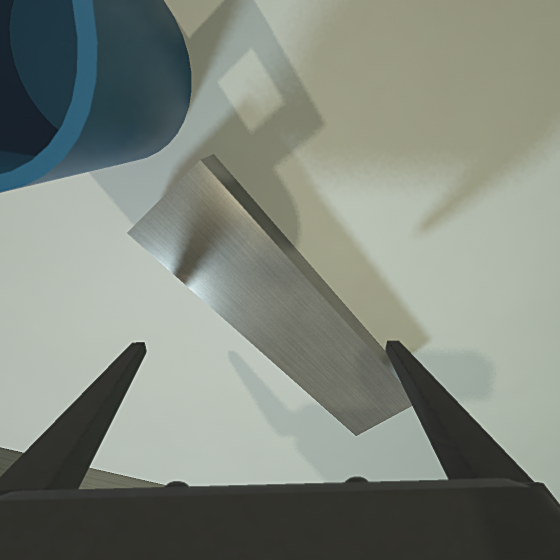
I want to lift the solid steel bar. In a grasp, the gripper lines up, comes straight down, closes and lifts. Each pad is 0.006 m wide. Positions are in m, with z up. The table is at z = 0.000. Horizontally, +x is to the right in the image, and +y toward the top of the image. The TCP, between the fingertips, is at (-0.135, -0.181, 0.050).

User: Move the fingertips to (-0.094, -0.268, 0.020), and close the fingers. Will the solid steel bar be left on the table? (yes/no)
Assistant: yes

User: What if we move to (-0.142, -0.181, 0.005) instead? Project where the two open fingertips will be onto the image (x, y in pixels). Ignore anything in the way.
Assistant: (163, 294) and (344, 294)

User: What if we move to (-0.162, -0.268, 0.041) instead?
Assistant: (133, 462) and (310, 458)

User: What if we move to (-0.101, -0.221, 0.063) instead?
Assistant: (234, 440) and (458, 436)

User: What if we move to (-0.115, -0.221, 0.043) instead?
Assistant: (209, 402) and (408, 399)

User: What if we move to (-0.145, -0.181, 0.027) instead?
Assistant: (142, 316) and (350, 315)

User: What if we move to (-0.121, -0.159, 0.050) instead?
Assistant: (173, 299) and (431, 298)

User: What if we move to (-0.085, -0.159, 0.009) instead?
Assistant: (267, 256) and (460, 257)
